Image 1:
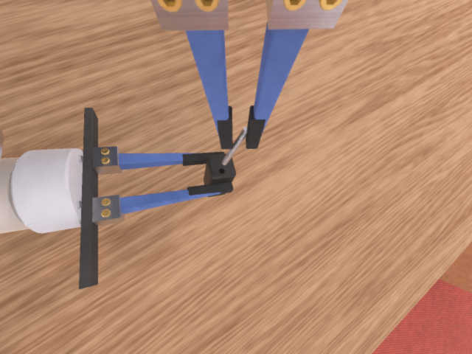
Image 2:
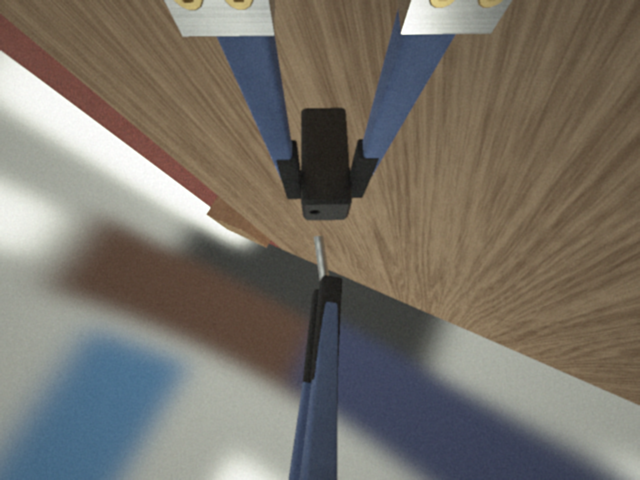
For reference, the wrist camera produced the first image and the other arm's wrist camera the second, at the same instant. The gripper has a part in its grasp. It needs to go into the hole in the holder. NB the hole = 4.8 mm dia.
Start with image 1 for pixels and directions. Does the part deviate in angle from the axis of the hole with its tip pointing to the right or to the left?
left
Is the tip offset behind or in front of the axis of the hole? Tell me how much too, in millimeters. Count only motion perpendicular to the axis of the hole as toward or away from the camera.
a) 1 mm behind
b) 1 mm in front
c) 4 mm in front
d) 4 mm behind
a
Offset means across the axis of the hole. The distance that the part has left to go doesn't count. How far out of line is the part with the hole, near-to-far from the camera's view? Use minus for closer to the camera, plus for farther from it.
+1 mm
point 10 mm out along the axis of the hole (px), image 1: (223, 165)
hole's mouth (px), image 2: (314, 212)
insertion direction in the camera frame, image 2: [-0.02, -0.95, 0.30]
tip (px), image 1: (224, 162)
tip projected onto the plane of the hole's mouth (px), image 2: (318, 212)
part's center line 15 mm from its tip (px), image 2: (323, 269)
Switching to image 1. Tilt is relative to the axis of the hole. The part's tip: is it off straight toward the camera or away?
Toward, by 14°.
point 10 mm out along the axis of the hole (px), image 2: (315, 232)
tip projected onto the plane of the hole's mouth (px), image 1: (222, 169)
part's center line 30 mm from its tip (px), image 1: (241, 137)
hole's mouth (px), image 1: (222, 170)
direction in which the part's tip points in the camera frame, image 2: [-0.14, -0.99, 0.04]
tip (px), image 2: (318, 236)
